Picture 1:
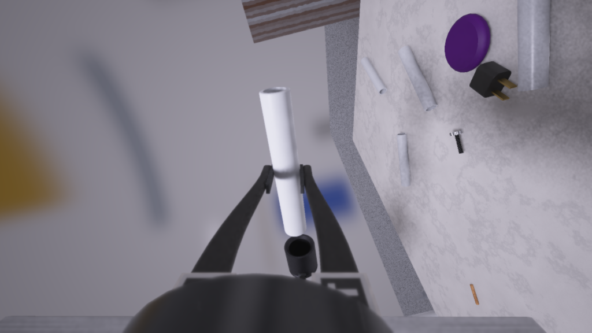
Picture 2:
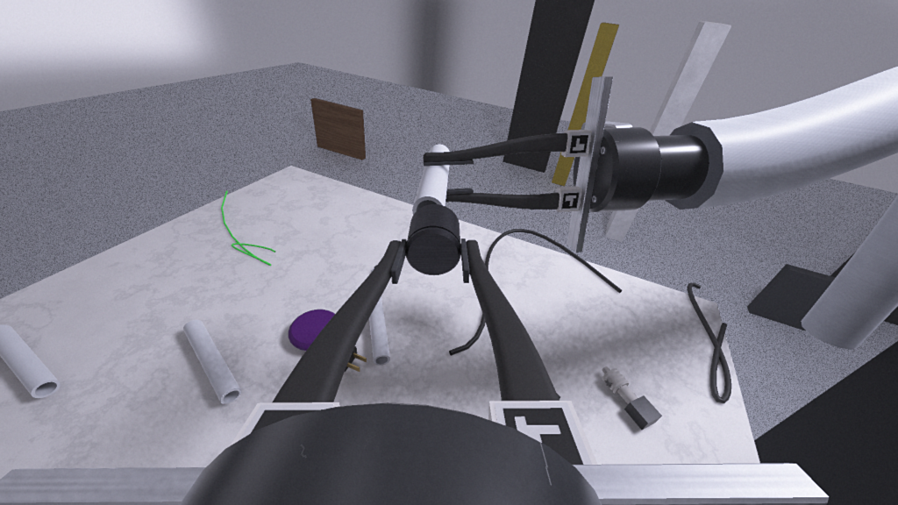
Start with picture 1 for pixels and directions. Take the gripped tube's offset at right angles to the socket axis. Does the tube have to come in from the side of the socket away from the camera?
Yes
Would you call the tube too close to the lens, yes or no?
No
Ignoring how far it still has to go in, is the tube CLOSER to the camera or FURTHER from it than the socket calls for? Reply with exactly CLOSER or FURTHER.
FURTHER
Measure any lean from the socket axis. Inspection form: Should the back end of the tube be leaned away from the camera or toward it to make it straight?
The back end should be leaned 2° away from the camera.
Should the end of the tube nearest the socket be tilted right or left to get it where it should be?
right
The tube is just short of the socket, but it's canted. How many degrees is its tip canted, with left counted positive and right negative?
+2°
